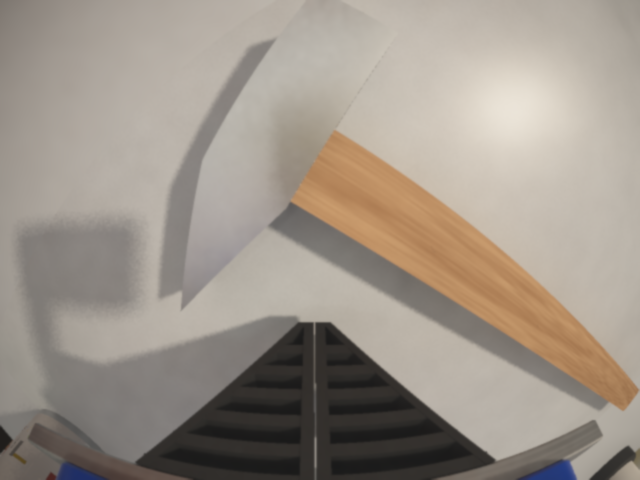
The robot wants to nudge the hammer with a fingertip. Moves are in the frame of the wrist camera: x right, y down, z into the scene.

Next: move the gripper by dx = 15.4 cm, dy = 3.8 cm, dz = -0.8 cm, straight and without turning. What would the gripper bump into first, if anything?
Nothing

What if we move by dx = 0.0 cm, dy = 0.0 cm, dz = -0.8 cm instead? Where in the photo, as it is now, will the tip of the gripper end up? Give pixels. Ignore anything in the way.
[314, 349]
